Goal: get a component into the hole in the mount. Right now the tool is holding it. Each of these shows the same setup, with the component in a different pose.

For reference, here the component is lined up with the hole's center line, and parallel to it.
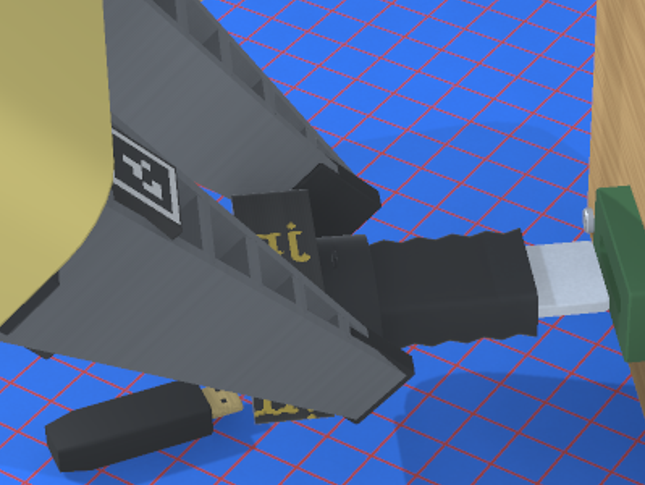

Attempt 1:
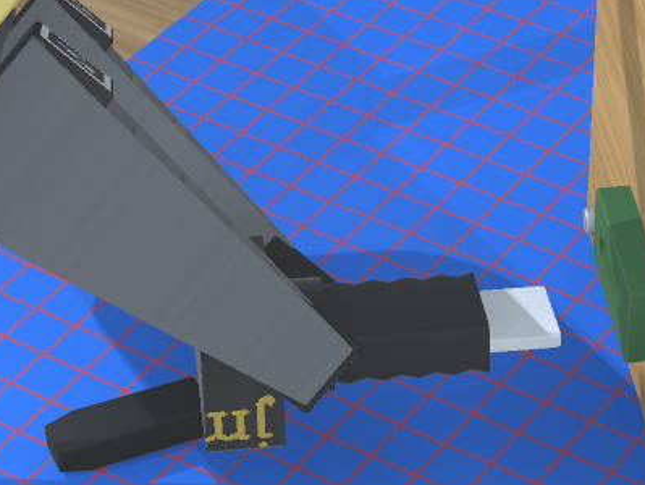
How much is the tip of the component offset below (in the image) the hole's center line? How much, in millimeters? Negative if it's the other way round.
7
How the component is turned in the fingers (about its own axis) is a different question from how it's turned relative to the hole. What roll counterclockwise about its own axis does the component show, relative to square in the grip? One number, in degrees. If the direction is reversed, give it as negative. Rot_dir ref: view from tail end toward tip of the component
-18
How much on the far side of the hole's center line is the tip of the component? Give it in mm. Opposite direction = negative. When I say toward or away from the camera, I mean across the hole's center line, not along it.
5
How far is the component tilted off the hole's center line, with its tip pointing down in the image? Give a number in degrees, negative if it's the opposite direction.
1
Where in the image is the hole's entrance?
(610, 274)
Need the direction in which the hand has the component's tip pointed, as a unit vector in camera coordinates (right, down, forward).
[0.99, -0.08, 0.12]

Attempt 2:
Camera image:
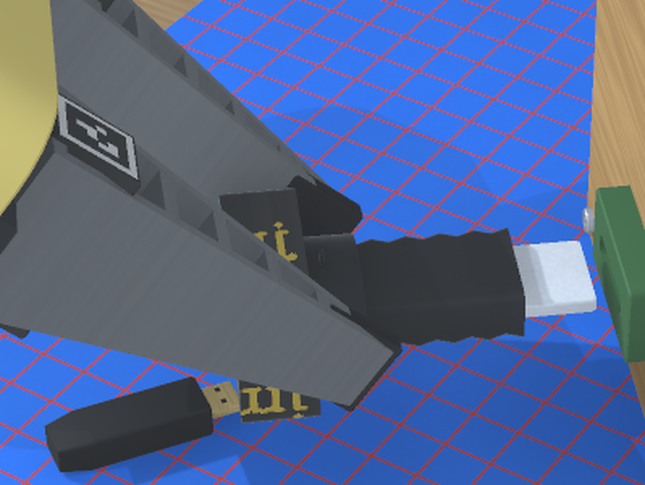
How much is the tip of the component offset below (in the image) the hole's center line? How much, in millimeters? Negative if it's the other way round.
0
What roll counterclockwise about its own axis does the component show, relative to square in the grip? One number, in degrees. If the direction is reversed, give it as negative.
-9
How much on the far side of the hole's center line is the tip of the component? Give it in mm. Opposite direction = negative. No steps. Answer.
0
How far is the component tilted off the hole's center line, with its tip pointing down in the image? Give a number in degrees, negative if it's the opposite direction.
0
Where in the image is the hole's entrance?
(610, 274)
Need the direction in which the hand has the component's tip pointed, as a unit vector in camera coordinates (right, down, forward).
[0.99, -0.09, 0.11]

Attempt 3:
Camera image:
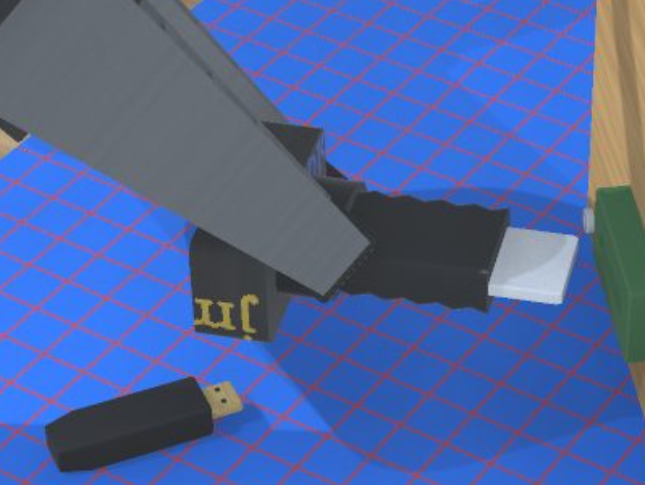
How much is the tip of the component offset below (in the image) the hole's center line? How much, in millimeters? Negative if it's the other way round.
-1
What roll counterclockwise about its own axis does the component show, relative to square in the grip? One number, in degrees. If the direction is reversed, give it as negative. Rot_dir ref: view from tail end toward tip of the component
-25
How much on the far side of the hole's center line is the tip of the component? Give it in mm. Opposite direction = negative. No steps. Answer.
-1
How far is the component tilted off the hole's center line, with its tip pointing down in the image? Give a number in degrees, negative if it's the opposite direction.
13
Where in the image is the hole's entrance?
(610, 274)
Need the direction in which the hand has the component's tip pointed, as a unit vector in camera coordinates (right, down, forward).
[0.98, 0.13, -0.17]

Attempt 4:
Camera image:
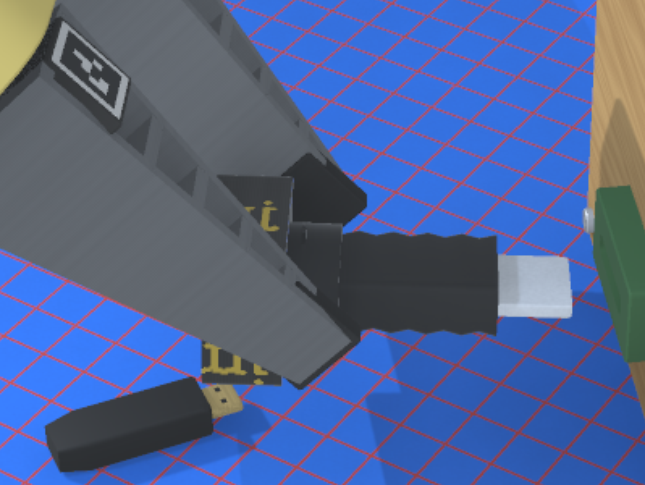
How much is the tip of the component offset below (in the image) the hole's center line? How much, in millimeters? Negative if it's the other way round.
2
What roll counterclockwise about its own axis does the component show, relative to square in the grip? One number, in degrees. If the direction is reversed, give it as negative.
0
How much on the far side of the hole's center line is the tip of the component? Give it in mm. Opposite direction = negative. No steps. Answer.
-1
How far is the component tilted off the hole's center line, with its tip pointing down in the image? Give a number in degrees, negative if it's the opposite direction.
7
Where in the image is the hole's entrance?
(610, 274)
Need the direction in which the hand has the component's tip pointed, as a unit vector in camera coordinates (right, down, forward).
[1.00, 0.03, 0.02]

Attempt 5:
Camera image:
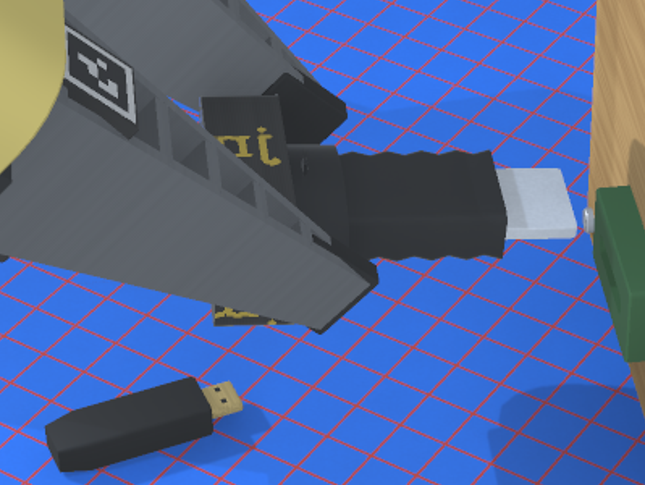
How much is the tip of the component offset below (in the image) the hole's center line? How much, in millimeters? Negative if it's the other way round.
-14
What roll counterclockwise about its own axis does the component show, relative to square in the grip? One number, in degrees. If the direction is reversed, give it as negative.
0
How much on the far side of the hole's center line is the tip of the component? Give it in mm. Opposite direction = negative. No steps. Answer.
-3
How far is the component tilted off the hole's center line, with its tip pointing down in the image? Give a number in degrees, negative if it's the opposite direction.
4
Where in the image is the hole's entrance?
(610, 274)
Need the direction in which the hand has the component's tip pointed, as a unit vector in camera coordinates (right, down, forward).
[0.99, -0.02, 0.17]

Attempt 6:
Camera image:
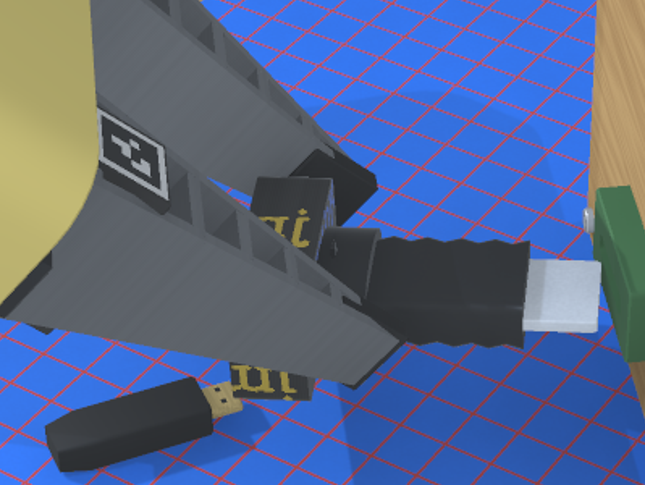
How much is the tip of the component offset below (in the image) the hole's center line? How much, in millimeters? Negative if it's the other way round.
4
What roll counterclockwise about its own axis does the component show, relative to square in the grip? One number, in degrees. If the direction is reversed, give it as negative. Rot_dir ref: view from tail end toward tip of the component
0
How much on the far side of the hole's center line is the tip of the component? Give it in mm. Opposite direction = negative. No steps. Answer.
1
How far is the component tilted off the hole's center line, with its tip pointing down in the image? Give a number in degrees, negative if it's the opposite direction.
7
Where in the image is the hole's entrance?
(610, 274)
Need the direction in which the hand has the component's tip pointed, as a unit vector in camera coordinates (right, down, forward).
[0.99, 0.03, -0.10]

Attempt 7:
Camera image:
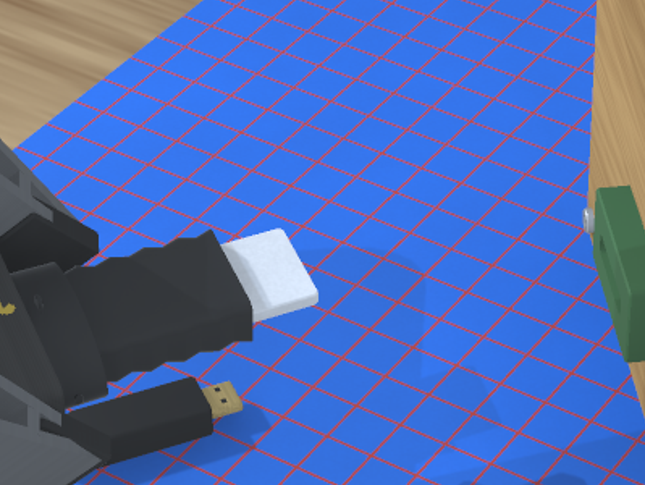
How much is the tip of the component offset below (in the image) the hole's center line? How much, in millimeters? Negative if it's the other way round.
-7
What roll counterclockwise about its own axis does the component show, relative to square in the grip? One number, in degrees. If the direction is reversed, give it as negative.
3
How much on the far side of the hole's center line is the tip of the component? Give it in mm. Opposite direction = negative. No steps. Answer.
0
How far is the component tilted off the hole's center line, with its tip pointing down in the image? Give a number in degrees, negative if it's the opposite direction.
-11
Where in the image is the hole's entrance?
(610, 274)
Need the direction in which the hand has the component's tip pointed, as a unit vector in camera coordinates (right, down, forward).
[0.91, -0.27, 0.32]
